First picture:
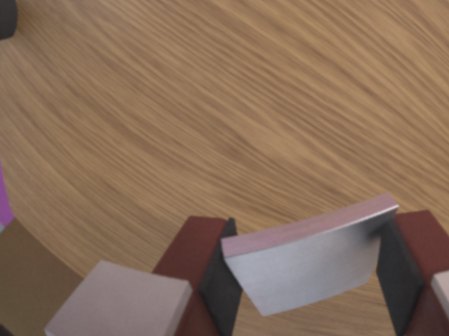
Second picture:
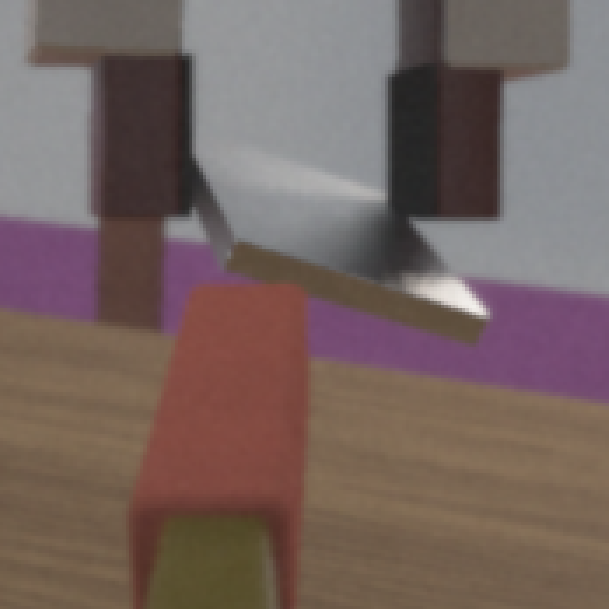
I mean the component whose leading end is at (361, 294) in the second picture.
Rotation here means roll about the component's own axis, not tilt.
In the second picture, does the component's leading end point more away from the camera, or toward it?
Toward

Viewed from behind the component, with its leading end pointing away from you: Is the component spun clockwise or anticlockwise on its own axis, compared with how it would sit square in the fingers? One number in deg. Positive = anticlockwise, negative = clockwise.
+18

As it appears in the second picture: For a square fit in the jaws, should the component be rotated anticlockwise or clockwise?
Anticlockwise

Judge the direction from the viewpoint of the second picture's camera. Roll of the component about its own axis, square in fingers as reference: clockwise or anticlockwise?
Clockwise
